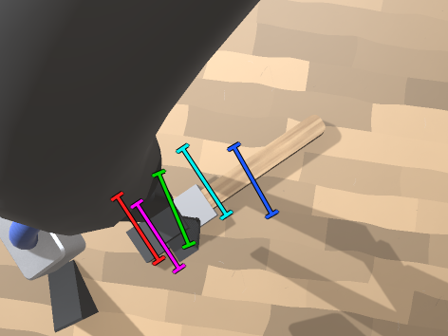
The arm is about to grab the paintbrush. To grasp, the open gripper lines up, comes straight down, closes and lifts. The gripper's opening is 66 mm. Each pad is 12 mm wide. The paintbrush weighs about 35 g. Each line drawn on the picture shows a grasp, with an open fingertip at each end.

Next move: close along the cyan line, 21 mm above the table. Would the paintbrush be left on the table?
Yes
